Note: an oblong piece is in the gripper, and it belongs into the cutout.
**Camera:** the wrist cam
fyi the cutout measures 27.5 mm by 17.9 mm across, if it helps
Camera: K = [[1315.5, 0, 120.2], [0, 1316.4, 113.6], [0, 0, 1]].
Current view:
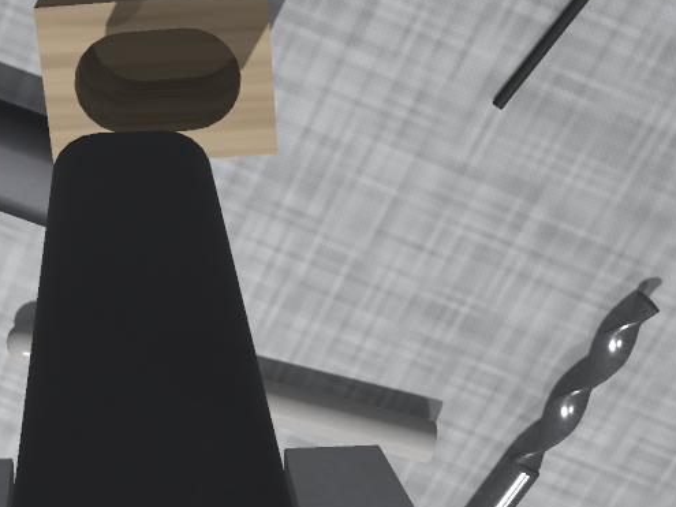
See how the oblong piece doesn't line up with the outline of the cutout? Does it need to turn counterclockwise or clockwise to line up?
counterclockwise

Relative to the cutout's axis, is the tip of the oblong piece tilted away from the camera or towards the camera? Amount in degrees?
Away, 6°

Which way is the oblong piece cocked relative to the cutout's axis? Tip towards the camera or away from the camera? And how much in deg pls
Away, 6°

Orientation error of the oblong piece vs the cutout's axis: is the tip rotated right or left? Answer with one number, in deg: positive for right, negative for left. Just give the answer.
-5

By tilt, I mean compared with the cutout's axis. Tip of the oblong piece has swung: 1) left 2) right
1

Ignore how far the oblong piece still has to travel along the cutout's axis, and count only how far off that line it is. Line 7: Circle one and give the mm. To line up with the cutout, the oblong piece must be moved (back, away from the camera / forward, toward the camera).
Forward, toward the camera, 8 mm

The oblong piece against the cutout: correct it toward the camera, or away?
toward the camera
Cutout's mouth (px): (157, 82)
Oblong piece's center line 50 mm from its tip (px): (139, 316)
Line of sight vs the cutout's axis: 20°
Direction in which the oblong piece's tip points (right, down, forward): [-0.01, -0.28, 0.96]
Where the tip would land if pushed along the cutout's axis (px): (141, 122)
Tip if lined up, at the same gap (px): (148, 131)
